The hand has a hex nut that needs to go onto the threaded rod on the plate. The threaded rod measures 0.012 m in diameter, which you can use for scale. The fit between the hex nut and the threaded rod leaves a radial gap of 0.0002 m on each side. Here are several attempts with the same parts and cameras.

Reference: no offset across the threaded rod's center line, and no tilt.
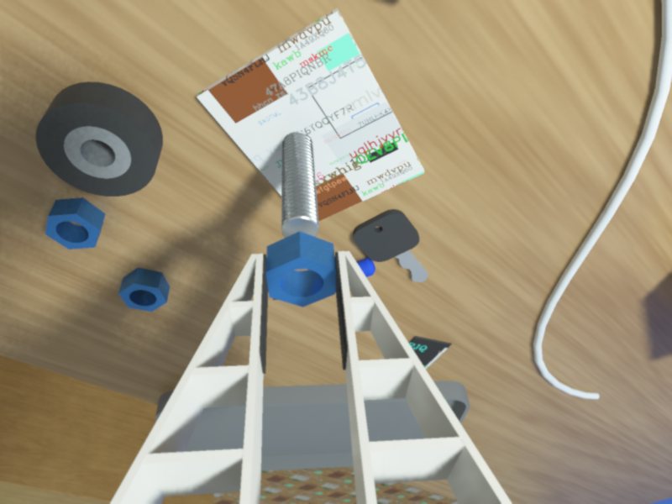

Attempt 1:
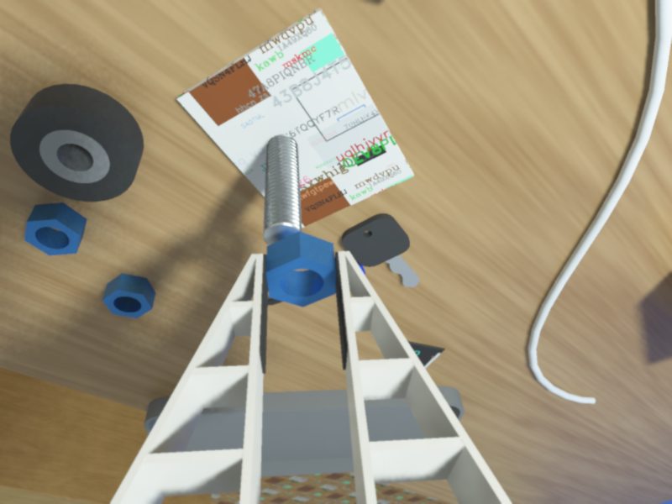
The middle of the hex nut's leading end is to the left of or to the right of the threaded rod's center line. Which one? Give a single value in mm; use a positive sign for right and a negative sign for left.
+5.3
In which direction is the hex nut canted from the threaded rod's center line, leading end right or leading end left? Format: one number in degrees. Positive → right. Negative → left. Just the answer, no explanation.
0
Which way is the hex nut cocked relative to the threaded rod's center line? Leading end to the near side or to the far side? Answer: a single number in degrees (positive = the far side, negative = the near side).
0
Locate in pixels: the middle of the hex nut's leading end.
(300, 257)

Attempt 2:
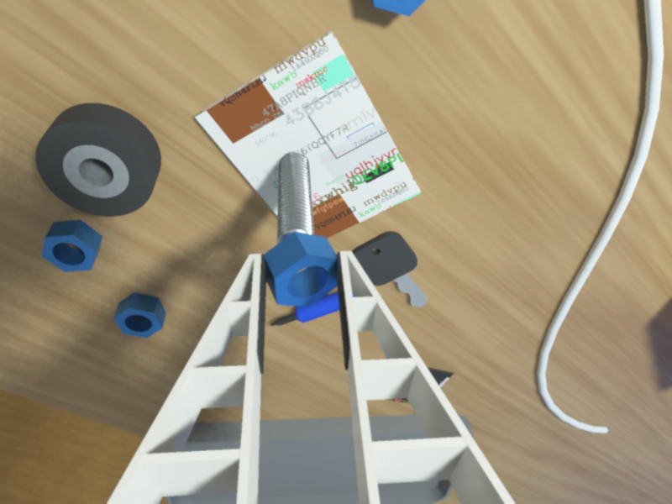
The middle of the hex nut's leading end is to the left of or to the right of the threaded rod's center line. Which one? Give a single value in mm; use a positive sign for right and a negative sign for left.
-0.1
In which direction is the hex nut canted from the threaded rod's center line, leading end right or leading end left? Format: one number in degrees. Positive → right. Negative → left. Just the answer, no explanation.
-19
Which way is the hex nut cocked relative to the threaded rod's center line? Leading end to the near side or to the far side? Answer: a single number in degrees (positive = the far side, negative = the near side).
-2
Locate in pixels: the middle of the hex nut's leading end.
(295, 258)

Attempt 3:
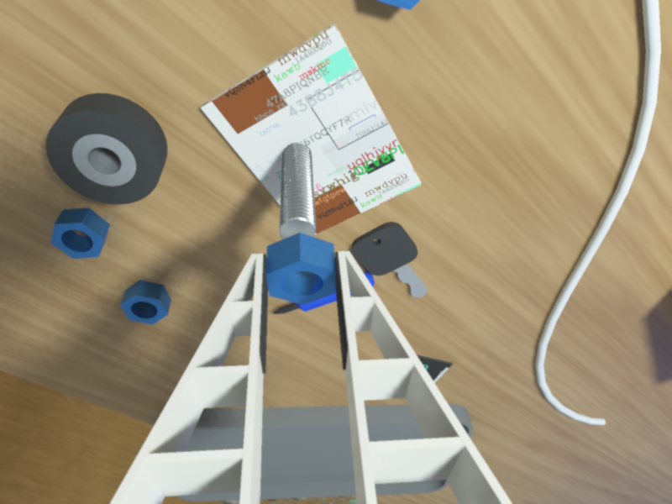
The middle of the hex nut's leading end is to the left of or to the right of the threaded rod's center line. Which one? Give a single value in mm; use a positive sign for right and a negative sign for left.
+1.0
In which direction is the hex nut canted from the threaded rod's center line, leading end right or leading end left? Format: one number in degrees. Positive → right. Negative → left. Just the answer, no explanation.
0
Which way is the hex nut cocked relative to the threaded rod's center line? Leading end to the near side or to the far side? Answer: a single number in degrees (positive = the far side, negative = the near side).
-10
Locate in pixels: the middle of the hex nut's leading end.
(301, 255)

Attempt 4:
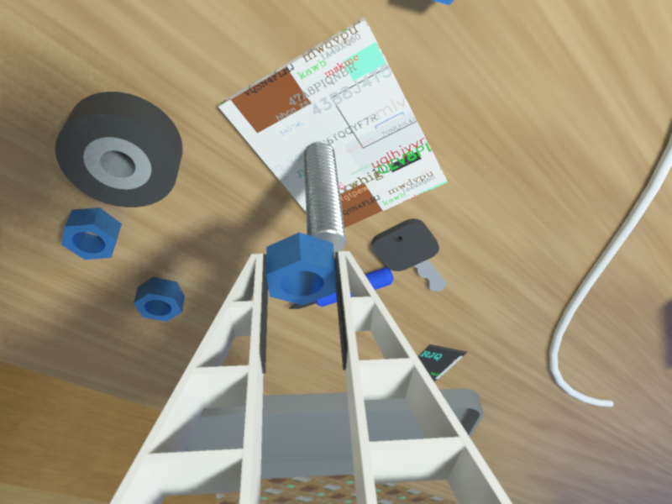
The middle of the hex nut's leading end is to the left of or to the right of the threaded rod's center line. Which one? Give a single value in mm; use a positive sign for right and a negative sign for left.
-8.1
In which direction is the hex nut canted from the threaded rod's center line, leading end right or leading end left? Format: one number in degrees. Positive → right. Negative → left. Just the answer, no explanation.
-1
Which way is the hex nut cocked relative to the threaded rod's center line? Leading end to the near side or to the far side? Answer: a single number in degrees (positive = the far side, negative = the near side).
-5
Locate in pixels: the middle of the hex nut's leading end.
(300, 255)

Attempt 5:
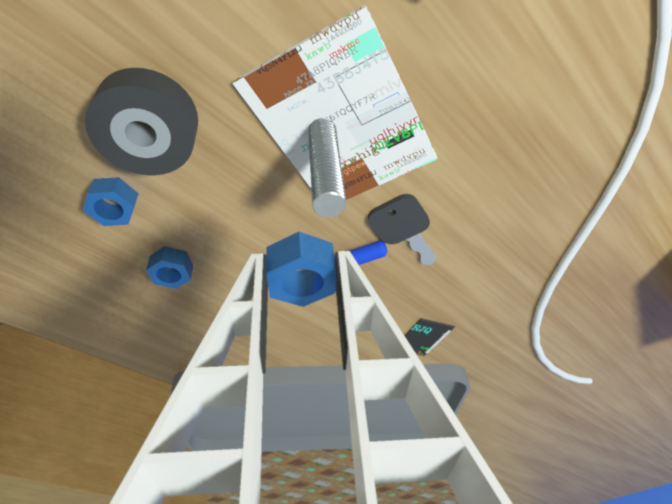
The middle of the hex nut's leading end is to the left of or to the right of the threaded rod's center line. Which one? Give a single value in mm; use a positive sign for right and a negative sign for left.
-10.2
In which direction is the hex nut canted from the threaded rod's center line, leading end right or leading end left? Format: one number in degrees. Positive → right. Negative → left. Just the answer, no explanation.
-2
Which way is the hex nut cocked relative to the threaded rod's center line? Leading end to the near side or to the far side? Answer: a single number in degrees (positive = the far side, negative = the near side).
-1
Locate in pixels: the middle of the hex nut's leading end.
(300, 257)

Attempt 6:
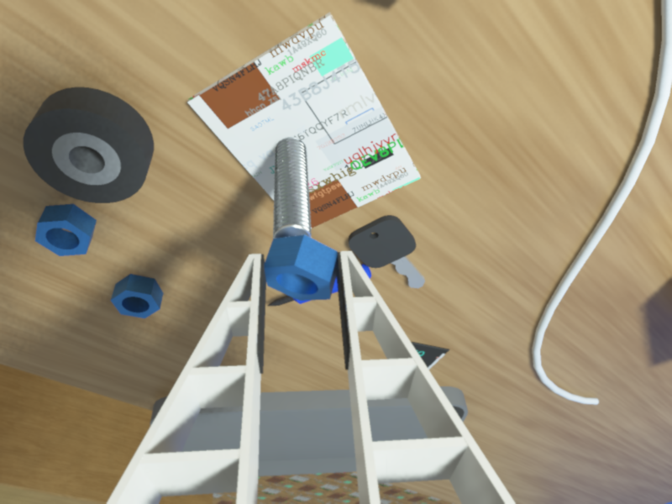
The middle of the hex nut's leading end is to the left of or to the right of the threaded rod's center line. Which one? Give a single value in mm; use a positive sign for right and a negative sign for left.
+4.2
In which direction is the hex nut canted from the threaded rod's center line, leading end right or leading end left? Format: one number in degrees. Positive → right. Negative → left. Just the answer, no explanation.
+17
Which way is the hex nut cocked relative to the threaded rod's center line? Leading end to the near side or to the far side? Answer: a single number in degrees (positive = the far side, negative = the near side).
-14
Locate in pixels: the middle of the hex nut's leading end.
(306, 254)
